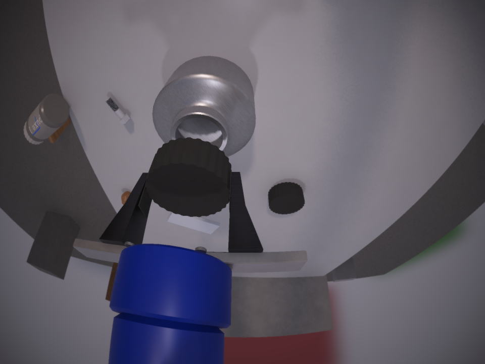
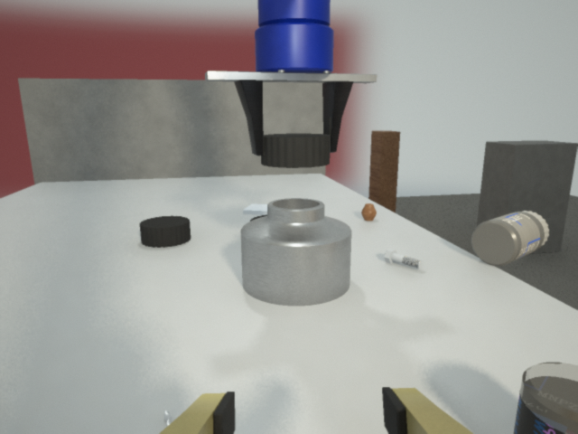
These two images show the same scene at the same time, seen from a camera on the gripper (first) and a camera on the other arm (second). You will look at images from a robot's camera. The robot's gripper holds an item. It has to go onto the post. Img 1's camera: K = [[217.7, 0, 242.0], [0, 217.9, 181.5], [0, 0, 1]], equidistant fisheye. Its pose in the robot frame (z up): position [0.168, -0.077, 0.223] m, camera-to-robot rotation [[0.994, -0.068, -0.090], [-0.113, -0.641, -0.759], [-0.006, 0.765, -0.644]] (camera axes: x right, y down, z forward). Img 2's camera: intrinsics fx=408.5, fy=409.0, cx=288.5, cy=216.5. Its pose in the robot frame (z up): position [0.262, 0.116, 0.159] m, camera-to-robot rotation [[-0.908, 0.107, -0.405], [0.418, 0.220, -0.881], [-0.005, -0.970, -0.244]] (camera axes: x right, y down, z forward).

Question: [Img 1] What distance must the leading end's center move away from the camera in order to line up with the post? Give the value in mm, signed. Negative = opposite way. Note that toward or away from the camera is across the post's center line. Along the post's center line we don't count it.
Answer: -0.8
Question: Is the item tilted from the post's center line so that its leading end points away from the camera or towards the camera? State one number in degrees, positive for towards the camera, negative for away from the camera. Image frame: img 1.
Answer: 0
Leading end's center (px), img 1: (192, 168)
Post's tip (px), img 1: (198, 138)
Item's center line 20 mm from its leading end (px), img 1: (187, 191)
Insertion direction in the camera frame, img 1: [0.01, -0.76, 0.64]
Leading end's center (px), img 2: (295, 163)
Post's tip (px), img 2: (295, 203)
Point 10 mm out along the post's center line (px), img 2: (295, 191)
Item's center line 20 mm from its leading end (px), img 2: (295, 137)
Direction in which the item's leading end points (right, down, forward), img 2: [0.01, 0.97, 0.25]
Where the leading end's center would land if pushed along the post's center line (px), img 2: (295, 203)
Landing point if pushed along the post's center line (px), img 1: (199, 138)
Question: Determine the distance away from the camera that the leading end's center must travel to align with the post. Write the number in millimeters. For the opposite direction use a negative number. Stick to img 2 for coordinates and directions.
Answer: -0.8
